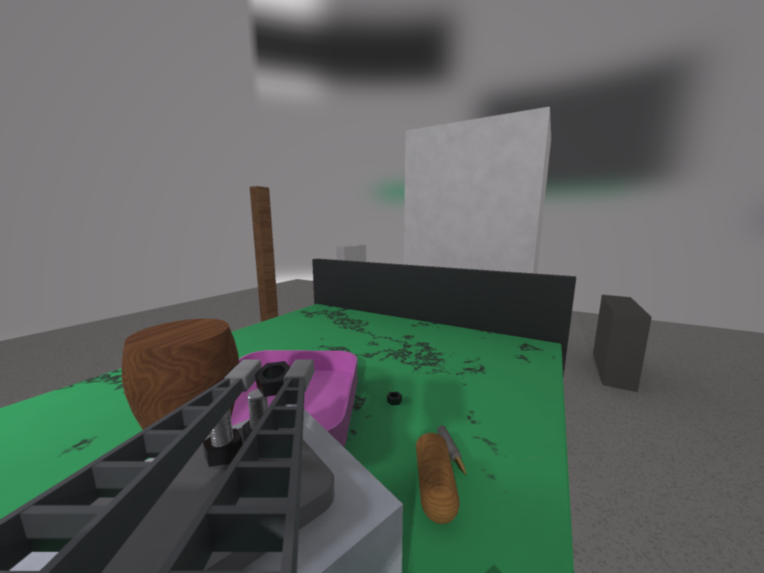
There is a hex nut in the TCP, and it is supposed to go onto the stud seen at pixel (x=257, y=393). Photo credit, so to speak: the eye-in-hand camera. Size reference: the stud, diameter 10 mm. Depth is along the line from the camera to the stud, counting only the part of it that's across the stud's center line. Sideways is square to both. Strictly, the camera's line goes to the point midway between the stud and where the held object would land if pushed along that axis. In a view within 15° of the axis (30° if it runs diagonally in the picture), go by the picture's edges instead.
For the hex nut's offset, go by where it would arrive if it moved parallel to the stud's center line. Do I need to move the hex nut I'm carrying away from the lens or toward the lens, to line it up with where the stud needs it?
I need to move it away from the lens.
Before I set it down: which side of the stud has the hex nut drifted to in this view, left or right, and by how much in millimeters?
Right, 9.4 millimeters
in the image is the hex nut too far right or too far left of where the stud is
too far right
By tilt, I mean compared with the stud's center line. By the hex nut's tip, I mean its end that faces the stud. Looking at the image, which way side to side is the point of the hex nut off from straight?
Right
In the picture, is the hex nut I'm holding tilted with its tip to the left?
No
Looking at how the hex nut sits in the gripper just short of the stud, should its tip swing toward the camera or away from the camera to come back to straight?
Its tip should swing 10° toward the camera.
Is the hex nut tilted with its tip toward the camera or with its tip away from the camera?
It's tilted 10° with its tip away from the camera.
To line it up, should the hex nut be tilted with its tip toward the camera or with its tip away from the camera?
Tilt it 10° with its tip toward the camera.
